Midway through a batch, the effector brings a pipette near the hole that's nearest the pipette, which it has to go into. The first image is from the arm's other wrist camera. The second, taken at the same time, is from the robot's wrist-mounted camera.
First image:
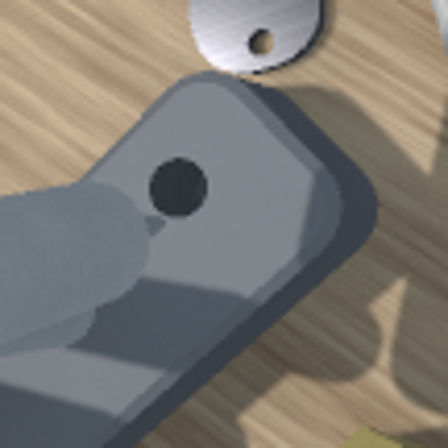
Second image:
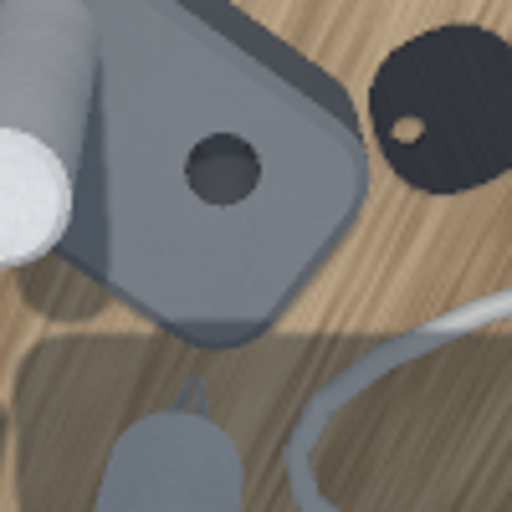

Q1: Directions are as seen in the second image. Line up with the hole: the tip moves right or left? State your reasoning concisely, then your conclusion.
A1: Tip at [196, 380], hole at [222, 169]
Gap along the axis ≈ 36.7 mm
Pushed straight in, it lands at [197, 267]
Its miss has a component of 26.4 px left
Scale that way ≈ 8.96 px/mm
Offset = 26.4 / 8.96 = 2.9 mm
Final answer: Right
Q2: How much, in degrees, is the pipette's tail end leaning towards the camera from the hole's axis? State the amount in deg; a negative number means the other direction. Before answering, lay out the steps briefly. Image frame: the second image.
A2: Tip at [196, 380]
20 mm back along its center line: [177, 465]
If it were straight, that would be at [195, 456]
The difference has a component of 9.0 px farther from the camera
At about 10.18 px/mm, that's 9.0 / 10.18 = 0.9 mm
Its tail end leans asin(0.9 / 20) = 3° that way, so its tip points closer to the camera
Final answer: -3
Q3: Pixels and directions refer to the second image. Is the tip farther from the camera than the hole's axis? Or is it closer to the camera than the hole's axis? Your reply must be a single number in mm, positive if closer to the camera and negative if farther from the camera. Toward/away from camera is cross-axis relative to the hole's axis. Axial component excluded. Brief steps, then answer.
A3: The second image: tip at [196, 380], hole at [222, 169]
The first image: tip at [159, 222], hole at [177, 188]
Let g be the gap along the axis, d the offset away from the second image's camera, and s the offset to the right in the second image
s ≈ -2.9 mm
In the second image it looks 20.4 mm out along the axis: 0.26 g + 0.96 d + 0.02 s = 20.4
In the first image it looks 1.7 mm out along the axis: 0.33 g - 0.94 d - 0.09 s = 1.7
Solving: g = 36.7 mm, d = 11.4 mm
Final answer: -11.4
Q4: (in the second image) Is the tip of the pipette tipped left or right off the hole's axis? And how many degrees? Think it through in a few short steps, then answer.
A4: Tip at [196, 380]
20 mm back along its center line: [177, 465]
If it were straight, that would be at [195, 456]
The difference has a component of 18.4 px left
At about 11.0 px/mm, that's 18.4 / 11.0 = 1.7 mm
Its tail end leans asin(1.7 / 20) = 5° that way, so its tip points right
Final answer: Right, 5 degrees
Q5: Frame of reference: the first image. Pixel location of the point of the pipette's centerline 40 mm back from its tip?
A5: [15, 263]
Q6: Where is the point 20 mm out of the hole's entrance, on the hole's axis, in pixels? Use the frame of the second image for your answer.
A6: [224, 221]
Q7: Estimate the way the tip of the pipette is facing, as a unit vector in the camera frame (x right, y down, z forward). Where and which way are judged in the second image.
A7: [0.12, -0.44, 0.89]
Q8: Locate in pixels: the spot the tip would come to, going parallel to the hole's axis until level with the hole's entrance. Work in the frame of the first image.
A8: [253, 222]
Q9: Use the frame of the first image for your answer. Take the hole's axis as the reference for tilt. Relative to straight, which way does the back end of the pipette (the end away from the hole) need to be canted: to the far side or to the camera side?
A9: Far side
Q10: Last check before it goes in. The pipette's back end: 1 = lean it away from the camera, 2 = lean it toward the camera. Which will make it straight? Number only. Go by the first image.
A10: 1
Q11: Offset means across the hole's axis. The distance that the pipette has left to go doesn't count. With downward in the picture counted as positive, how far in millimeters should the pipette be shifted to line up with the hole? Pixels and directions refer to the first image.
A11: -4.4 mm
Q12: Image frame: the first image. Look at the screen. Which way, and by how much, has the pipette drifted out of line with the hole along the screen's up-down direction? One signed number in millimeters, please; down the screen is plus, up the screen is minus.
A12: +4.4 mm
